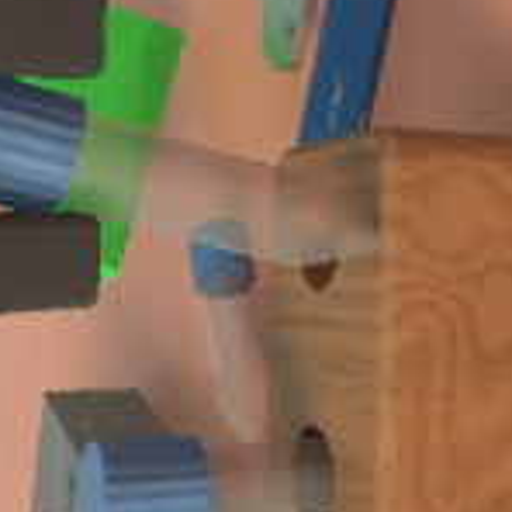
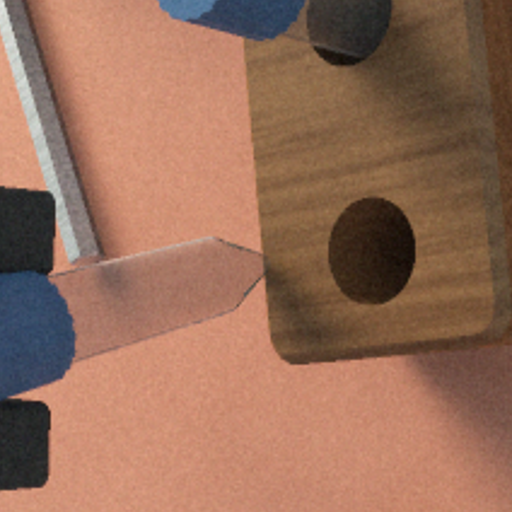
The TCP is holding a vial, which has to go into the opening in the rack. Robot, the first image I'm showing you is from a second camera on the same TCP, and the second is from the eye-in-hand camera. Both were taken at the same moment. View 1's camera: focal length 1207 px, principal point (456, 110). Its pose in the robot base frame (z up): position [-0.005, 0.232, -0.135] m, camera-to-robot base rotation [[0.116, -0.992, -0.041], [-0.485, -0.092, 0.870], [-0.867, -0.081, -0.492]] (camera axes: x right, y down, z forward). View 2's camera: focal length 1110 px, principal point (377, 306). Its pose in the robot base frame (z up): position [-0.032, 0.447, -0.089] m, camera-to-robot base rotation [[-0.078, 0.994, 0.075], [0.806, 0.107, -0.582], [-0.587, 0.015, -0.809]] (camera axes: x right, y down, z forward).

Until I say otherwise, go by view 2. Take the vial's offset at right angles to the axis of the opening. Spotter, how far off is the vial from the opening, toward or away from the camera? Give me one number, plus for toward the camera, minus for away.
-16.8 mm

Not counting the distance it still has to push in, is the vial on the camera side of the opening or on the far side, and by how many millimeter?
On the far side, 16.8 mm.

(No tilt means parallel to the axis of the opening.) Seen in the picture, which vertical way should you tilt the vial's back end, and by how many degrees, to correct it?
Up, 12°

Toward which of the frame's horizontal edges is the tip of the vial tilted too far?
Toward the top edge

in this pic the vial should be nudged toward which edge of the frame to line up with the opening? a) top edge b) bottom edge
a

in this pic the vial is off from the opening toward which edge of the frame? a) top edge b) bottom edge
b
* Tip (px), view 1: (376, 240)
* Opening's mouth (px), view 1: (319, 237)
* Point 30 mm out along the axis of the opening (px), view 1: (70, 230)
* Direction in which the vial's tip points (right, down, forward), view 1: [0.83, 0.28, 0.48]
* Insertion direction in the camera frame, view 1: [0.87, 0.08, 0.49]
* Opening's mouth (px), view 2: (370, 251)
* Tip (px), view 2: (262, 262)
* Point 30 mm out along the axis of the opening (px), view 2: (188, 243)
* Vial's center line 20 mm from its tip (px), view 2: (146, 295)
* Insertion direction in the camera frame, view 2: [0.59, -0.01, 0.81]
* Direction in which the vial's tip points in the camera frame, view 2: [0.58, -0.22, 0.79]
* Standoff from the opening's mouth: 0.0004 m
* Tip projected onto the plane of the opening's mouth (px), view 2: (265, 262)
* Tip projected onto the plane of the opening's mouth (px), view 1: (379, 241)
